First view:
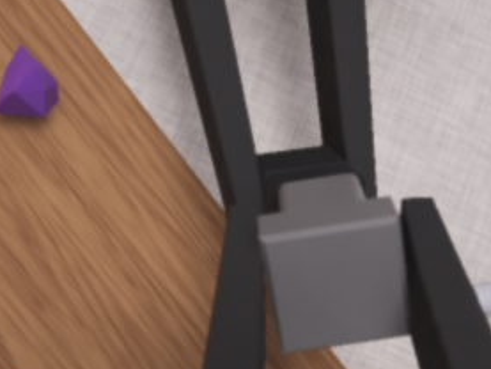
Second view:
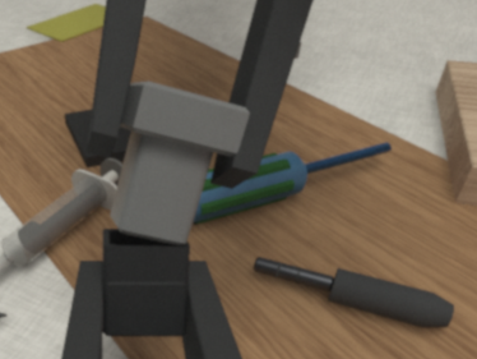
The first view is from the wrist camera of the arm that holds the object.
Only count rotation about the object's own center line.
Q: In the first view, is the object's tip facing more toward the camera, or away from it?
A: Away
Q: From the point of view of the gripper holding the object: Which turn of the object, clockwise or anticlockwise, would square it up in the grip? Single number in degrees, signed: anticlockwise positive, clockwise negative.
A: -7
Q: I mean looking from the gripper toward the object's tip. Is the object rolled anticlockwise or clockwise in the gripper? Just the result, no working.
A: Anticlockwise
